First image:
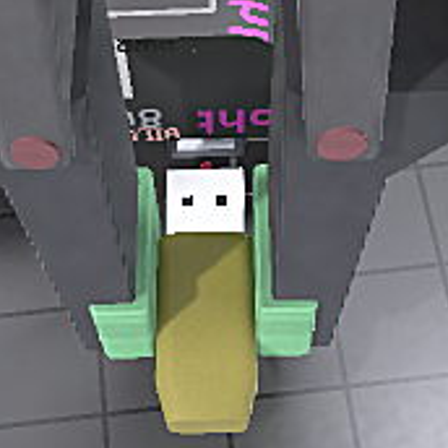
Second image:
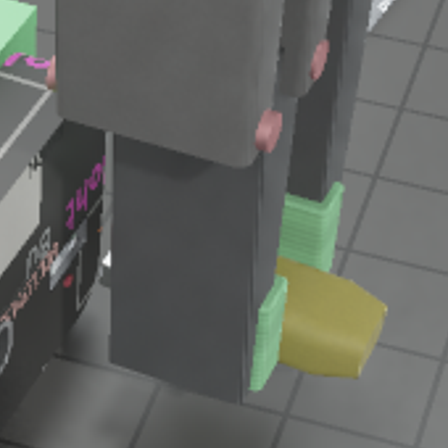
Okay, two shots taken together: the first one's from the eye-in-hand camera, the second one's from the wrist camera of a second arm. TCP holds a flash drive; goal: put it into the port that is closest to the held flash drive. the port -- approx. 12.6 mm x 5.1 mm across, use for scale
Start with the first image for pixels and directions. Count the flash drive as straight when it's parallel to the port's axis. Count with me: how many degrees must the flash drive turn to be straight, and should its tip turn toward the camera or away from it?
2.5 degrees, away from the camera.

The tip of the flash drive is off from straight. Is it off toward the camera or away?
toward

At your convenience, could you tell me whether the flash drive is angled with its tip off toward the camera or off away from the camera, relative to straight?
Toward

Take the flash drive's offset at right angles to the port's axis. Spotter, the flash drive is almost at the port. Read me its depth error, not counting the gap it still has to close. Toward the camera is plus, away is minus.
+3.8 mm

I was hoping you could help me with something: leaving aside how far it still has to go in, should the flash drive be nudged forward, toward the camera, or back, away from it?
back

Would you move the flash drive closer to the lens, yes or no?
No
